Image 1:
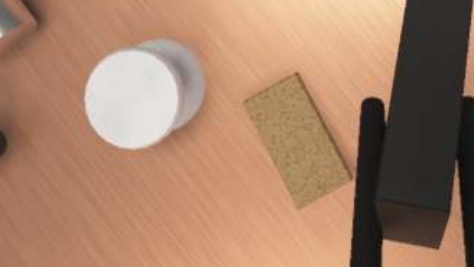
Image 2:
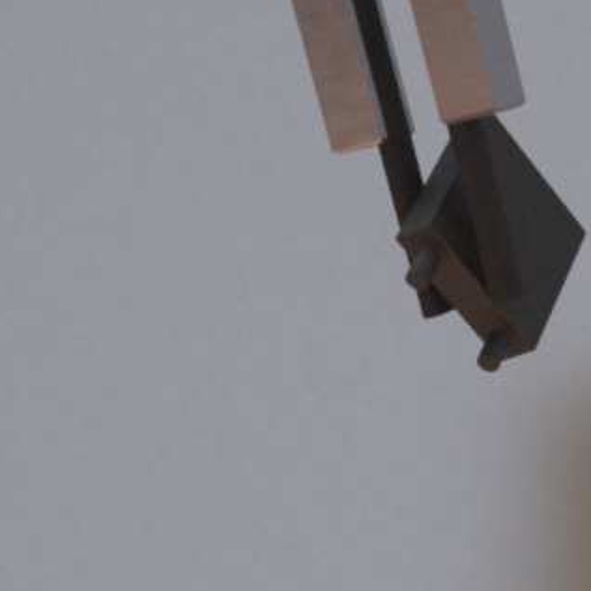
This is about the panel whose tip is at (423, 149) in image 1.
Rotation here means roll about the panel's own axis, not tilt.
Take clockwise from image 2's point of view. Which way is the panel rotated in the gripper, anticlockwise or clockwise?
anticlockwise

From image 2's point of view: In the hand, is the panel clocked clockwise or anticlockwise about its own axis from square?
anticlockwise

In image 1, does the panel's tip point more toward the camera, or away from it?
away
